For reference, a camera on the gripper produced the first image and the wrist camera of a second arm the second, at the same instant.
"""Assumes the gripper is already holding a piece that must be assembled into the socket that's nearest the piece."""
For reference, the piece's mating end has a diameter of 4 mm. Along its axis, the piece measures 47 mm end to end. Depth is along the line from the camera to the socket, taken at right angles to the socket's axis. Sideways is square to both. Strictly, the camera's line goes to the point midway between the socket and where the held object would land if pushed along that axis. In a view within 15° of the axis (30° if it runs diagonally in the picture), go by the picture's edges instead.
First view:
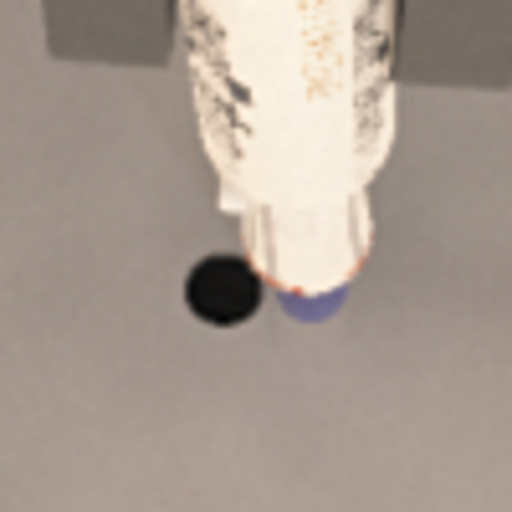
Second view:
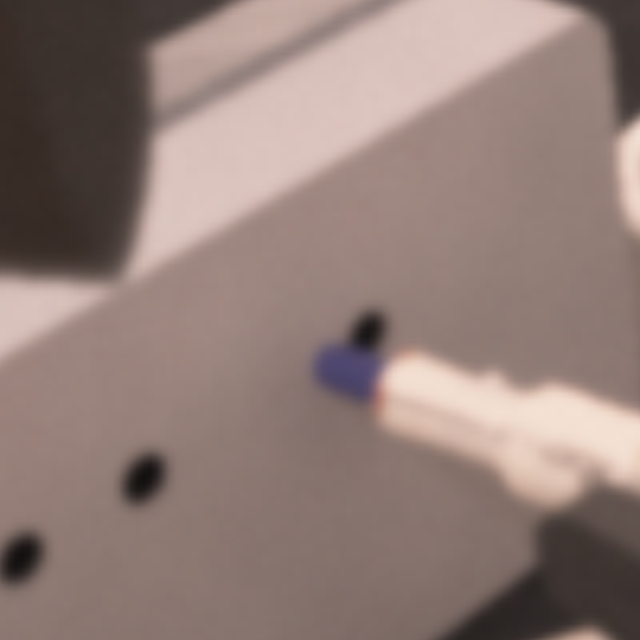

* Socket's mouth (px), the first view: (224,289)
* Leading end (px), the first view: (311,289)
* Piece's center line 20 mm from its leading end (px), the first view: (300,152)
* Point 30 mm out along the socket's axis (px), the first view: (218,23)
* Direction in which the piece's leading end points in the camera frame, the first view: [0.01, 0.46, 0.89]
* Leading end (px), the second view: (329,364)
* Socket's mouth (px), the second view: (367,334)
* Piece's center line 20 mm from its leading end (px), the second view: (503,427)
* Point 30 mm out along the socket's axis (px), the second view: (625,460)
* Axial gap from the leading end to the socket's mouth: 0.7 mm
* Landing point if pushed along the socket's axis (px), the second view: (324,362)
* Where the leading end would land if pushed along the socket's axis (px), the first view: (311,294)
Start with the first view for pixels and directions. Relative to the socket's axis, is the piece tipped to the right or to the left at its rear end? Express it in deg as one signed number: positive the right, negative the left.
-3
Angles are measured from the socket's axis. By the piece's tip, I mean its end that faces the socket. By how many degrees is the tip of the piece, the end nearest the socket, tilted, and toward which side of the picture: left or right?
3° to the right
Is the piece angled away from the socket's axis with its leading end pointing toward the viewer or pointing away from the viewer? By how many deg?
Away, 4°
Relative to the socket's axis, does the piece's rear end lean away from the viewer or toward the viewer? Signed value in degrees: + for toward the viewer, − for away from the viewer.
4
